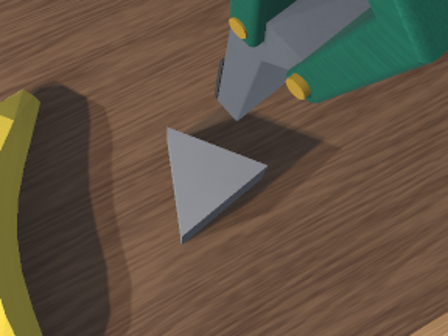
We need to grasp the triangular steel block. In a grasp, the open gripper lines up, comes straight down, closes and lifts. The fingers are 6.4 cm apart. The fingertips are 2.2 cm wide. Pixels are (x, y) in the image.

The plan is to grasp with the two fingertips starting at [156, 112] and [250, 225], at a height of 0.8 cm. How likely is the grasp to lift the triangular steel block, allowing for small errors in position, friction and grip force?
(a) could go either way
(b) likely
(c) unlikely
b
